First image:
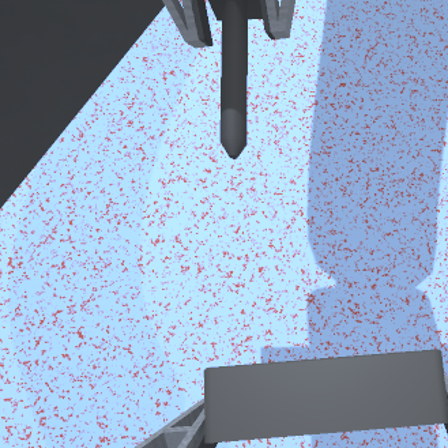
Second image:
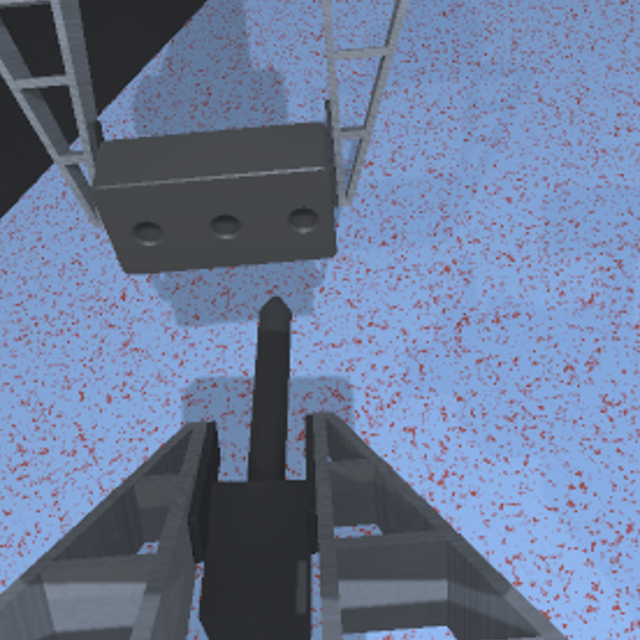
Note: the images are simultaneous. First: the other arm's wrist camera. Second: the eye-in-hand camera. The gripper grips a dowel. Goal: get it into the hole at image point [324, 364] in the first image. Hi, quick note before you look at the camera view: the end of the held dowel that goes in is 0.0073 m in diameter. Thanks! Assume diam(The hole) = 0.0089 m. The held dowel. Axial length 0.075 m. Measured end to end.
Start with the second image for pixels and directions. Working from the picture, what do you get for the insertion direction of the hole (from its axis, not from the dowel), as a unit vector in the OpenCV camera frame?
[-0.06, -0.78, 0.62]
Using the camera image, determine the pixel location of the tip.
[276, 298]
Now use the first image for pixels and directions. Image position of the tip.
[233, 157]
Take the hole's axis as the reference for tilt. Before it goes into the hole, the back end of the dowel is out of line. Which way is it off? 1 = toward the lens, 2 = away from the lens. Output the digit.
1
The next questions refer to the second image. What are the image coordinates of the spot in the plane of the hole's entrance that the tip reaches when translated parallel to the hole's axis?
[273, 137]
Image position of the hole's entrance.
[225, 227]
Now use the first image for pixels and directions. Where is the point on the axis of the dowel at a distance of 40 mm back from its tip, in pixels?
[234, 28]
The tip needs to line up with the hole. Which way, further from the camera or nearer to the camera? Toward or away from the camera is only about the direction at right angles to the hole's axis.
Further
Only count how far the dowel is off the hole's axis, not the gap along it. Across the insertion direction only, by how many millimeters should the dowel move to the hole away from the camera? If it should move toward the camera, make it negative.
+28.7 mm
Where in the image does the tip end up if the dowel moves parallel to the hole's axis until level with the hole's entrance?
[239, 359]
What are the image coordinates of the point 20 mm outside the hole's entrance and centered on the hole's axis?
[320, 305]
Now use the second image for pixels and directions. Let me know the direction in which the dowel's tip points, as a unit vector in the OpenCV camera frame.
[0.00, -0.76, 0.65]
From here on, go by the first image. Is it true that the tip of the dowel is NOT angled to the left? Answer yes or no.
no
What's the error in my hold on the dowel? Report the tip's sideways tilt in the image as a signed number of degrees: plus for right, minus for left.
-2°
